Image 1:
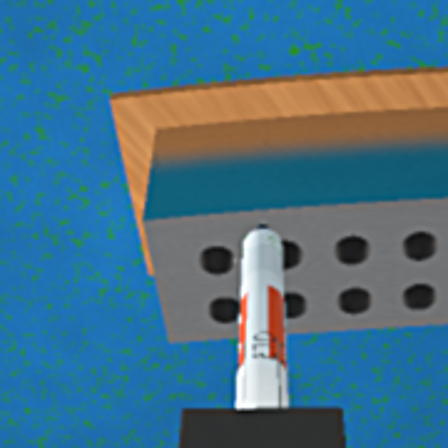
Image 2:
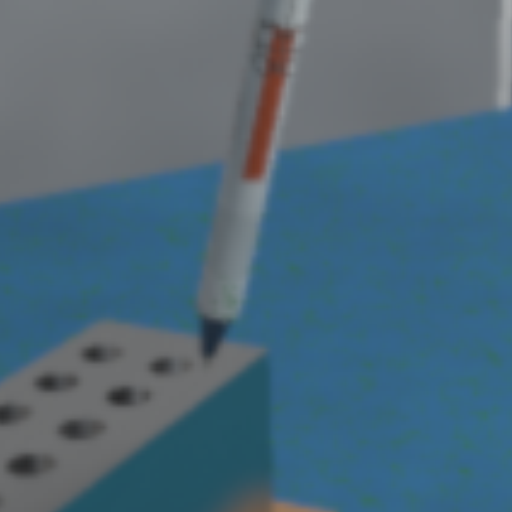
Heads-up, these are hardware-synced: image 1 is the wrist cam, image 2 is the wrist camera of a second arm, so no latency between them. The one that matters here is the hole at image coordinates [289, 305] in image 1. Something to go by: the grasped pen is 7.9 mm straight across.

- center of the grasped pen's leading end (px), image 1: (262, 223)
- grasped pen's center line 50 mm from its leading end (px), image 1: (262, 327)
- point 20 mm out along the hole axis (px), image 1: (291, 363)
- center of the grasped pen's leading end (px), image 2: (204, 369)
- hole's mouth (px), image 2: (56, 382)
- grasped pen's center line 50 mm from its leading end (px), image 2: (258, 119)
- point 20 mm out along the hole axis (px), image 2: (47, 283)
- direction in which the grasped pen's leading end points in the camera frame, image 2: [-0.24, 0.80, 0.55]
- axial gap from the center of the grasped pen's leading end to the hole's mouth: 6.5 mm
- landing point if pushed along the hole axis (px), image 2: (206, 401)
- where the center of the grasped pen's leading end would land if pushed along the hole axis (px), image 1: (262, 206)

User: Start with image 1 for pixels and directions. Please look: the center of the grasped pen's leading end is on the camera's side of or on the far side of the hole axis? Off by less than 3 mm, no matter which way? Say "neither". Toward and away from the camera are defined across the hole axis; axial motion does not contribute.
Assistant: camera's side

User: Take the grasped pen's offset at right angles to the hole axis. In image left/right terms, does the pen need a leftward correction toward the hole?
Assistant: No

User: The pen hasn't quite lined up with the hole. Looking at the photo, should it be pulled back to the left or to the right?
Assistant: It should be pulled back to the right.

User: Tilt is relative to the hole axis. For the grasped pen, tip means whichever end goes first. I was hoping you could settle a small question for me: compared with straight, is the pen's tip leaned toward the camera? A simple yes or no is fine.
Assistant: No

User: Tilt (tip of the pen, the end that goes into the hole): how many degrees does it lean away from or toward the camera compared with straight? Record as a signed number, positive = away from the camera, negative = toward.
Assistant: 16°

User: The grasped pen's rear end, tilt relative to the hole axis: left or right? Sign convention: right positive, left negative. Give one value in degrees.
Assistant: 0
